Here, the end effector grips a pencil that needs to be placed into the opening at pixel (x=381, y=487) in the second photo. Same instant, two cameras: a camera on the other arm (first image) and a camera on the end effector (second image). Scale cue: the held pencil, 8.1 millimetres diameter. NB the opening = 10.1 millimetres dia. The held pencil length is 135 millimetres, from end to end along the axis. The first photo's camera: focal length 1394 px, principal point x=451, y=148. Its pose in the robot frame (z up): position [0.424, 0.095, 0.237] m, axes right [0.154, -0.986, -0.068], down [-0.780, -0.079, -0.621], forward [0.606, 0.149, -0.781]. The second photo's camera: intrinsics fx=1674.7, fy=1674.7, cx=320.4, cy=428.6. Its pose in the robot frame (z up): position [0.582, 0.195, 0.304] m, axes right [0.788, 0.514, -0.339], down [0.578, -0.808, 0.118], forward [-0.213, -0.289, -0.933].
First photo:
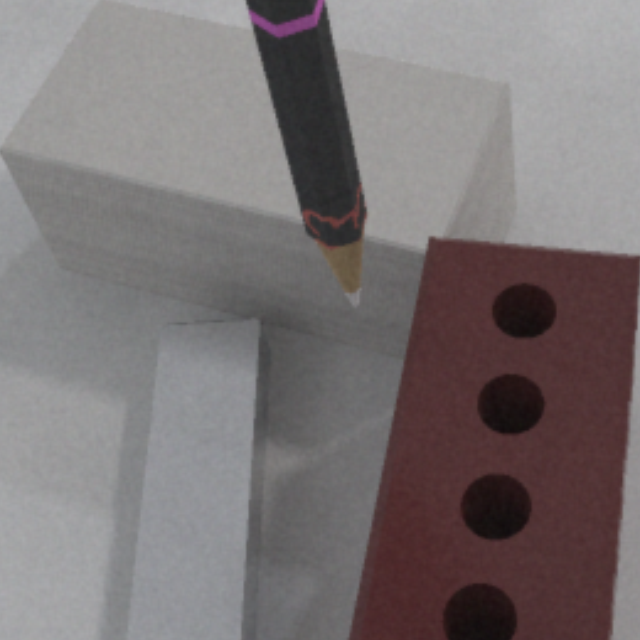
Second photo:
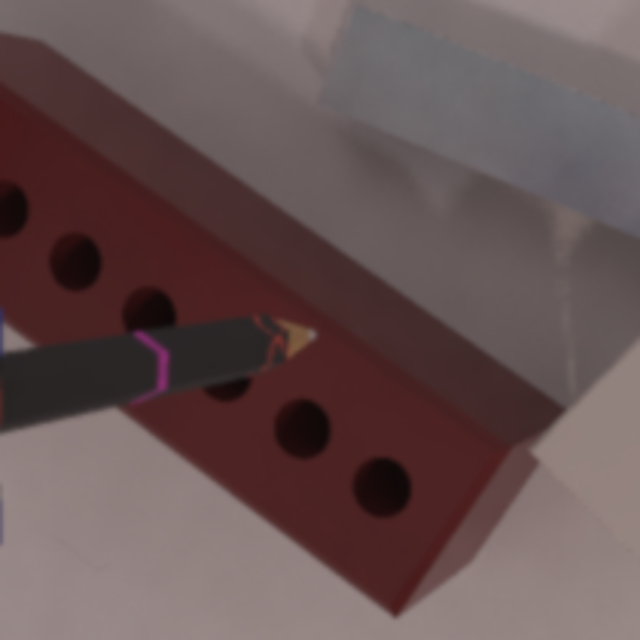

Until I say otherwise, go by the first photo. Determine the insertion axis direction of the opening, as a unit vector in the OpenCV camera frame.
[0.07, 0.62, 0.78]
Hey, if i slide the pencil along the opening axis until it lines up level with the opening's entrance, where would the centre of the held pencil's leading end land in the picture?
x=375, y=391
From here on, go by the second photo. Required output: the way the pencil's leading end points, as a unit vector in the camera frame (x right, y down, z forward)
[0.34, -0.12, 0.93]
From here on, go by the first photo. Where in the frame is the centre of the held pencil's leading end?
x=355, y=304
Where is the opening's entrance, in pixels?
x=524, y=310
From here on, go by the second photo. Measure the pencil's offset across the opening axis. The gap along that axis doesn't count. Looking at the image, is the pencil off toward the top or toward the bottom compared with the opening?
It's off toward the top of the image.
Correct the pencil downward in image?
Yes
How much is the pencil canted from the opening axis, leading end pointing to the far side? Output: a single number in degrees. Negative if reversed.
0
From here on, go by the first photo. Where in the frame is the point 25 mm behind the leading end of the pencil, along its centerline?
x=330, y=196
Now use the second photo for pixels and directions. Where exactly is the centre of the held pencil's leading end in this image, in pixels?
x=313, y=333
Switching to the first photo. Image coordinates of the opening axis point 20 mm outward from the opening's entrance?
x=520, y=237
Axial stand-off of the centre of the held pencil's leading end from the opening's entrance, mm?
25 mm
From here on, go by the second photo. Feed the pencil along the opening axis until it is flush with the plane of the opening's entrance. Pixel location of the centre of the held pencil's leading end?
x=366, y=323
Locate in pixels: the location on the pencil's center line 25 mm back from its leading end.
x=248, y=346
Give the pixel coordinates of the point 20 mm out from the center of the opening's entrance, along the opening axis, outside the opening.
x=341, y=507
